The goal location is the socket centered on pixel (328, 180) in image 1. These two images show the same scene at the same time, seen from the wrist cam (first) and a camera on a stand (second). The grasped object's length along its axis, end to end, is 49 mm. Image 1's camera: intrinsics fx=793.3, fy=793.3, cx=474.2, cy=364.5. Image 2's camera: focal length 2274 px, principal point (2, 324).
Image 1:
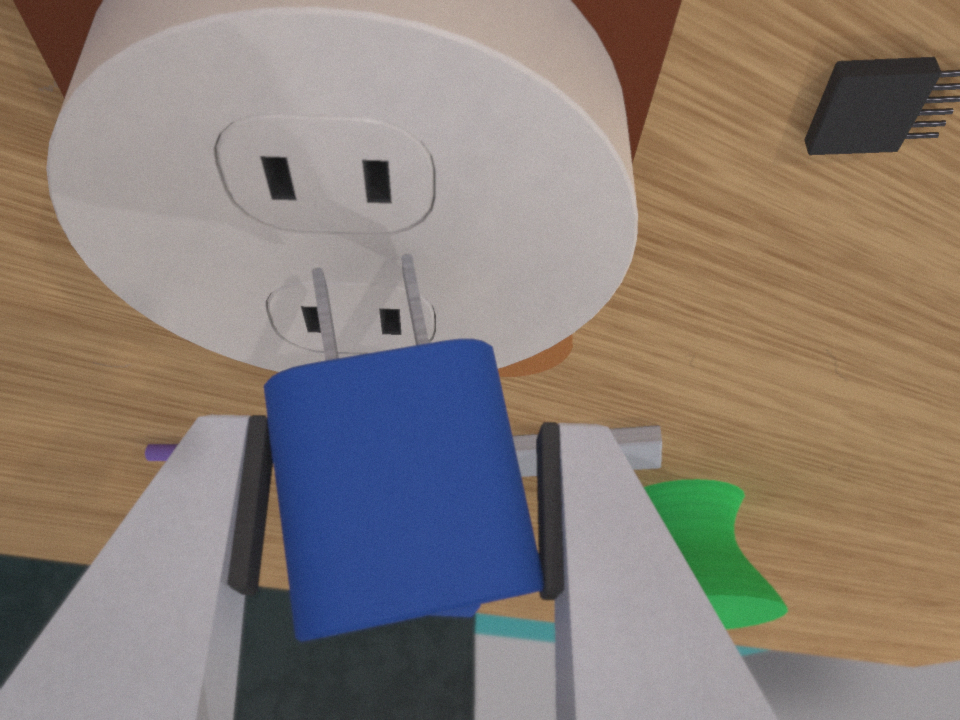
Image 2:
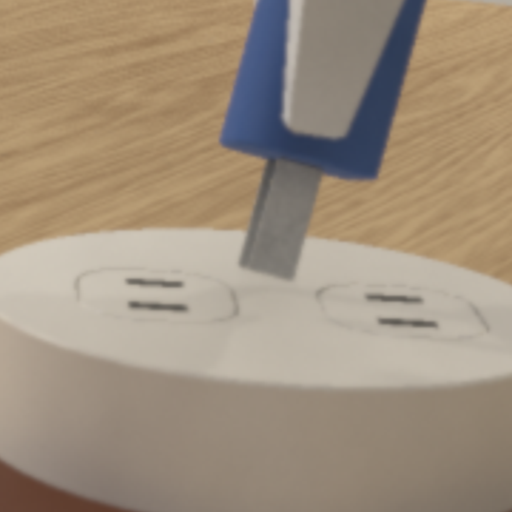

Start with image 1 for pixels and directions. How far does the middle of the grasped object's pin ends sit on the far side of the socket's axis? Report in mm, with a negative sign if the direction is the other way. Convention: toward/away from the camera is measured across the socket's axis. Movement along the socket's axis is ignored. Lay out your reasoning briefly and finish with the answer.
Image 1: tip at (363, 269), socket at (328, 180)
Image 2: tip at (264, 274), socket at (156, 294)
Let g be the gap along the axis, d the offset away from image 1's camera, and s the offset to the right in image 1
s ≈ 6.0 mm
In image 1 it looks 11.5 mm out along the axis: 0.75 g + 0.66 d - 0.02 s = 11.5
In image 2 it looks 14.8 mm across the axis (right is positive): 0.99 d + 0.1 s = 14.8
Solving: g = 2.9 mm, d = 14.3 mm
Answer: +14.3
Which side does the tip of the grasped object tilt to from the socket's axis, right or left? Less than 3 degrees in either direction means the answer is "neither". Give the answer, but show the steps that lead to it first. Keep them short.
Tip at (363, 269)
30 mm back along its center line: (398, 471)
If it were straight, that would be at (345, 462)
The difference has a component of 56.1 px right
At about 7.73 px/mm, that's 56.1 / 7.73 = 7.3 mm
Its tail end leans asin(7.3 / 30) = 14° that way, so its tip points left
Answer: Left
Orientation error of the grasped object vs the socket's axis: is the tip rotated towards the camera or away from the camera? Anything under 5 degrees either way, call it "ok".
Towards
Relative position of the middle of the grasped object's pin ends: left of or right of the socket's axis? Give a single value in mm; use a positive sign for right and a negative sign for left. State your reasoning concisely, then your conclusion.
Tip at (363, 269), socket at (328, 180)
Gap along the axis ≈ 3.0 mm
Pushed straight in, it lands at (364, 252)
Its miss has a component of 43.9 px right
Scale that way ≈ 7.35 px/mm
Offset = 43.9 / 7.35 = 6.0 mm
Answer: +6.0
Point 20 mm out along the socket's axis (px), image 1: (311, 309)
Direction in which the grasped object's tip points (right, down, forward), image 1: [-0.20, -0.94, 0.29]
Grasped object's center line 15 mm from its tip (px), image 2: (292, 170)
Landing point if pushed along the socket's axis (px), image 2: (262, 295)
